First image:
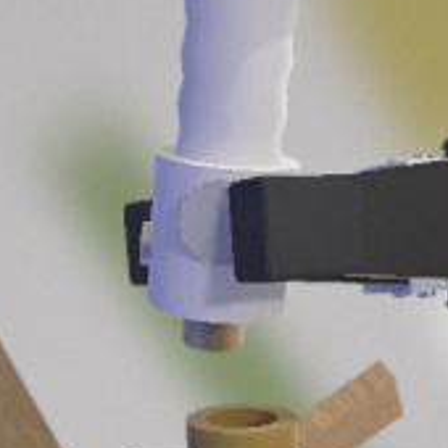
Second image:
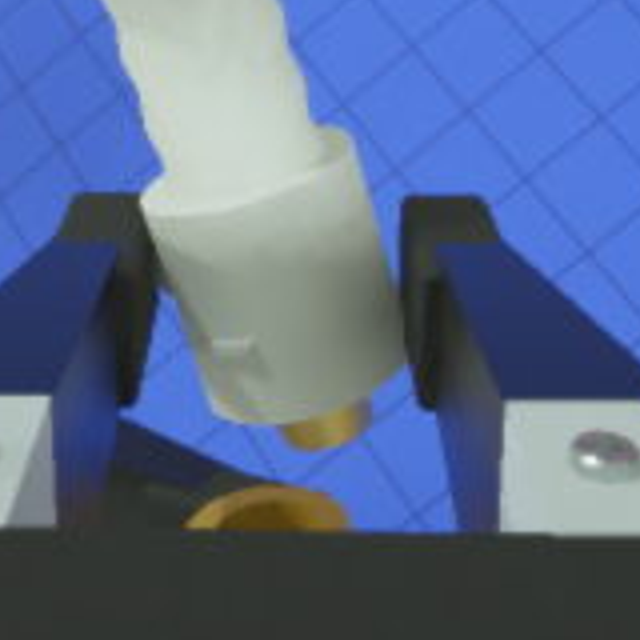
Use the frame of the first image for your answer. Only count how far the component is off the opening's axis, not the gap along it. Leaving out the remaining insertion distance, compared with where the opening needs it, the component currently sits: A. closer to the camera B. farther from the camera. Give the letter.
B
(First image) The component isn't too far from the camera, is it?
Yes, it is.
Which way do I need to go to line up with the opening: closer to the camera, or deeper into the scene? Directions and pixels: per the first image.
Closer to the camera.
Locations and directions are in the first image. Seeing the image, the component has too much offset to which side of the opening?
The left
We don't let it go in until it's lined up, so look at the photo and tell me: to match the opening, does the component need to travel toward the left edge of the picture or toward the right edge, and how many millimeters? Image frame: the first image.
Toward the right edge, 5.0 mm
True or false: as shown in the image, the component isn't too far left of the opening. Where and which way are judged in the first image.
False
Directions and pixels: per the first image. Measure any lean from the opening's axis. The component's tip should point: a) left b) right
b
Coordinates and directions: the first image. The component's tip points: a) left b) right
a
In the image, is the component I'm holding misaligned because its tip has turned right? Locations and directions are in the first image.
No
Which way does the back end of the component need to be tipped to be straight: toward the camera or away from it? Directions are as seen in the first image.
The back end needs to be tipped away from the camera.
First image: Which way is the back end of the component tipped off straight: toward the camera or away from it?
The back end is tipped toward the camera.
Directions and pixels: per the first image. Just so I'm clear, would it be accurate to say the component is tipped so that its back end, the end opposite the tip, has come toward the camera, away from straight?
Yes
